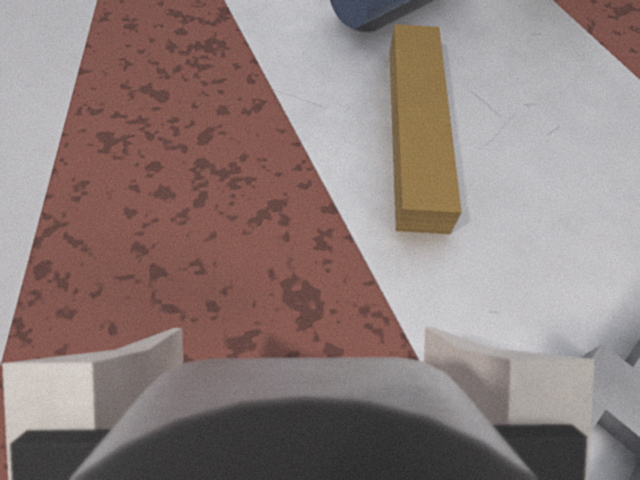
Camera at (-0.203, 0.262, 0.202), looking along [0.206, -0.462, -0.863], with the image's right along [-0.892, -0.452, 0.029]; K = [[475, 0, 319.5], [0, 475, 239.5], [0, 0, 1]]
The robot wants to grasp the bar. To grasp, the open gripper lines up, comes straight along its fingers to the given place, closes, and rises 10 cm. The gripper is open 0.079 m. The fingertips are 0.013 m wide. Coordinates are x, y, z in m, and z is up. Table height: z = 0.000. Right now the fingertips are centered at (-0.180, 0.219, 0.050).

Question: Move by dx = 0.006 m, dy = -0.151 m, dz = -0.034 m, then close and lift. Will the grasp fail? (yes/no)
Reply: no
